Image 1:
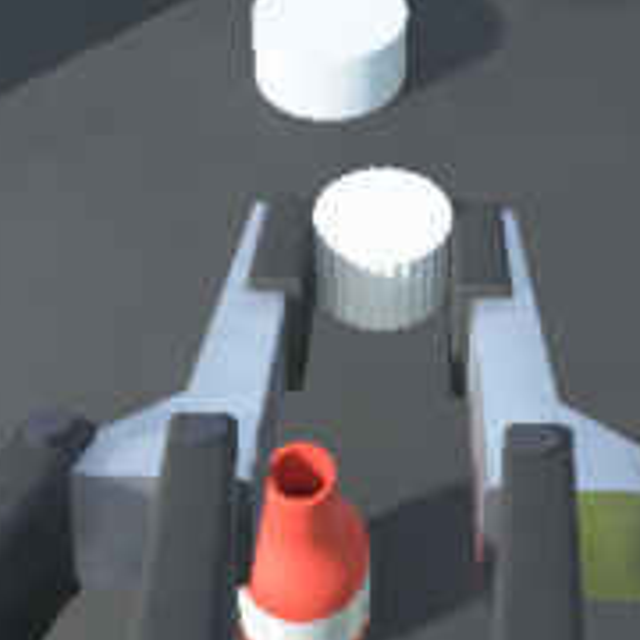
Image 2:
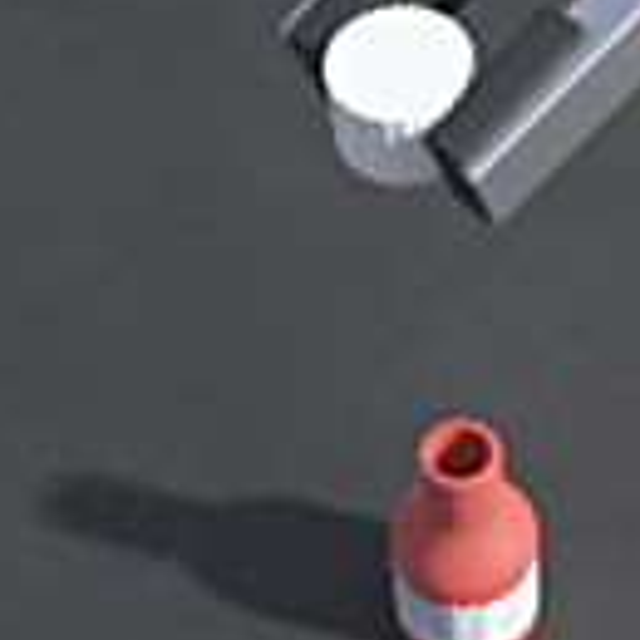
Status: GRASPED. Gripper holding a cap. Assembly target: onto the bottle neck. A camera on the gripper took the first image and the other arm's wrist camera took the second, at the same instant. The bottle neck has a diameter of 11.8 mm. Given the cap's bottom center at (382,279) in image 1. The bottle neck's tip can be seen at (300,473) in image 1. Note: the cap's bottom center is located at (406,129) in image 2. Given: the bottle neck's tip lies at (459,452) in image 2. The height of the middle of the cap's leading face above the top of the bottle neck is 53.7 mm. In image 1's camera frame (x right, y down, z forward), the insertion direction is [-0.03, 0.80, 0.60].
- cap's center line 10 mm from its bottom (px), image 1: (382,226)
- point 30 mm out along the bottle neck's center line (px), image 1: (296,357)
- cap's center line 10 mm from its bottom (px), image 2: (400,74)
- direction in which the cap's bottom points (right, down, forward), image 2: [0.03, 0.46, 0.89]
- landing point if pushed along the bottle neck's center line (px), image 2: (424,383)
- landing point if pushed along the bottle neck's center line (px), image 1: (377,503)

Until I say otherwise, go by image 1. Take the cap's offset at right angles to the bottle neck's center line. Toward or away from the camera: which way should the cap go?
Away from the camera

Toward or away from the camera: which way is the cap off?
Toward the camera

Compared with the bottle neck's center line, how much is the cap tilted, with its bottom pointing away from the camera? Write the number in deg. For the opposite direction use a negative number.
-3
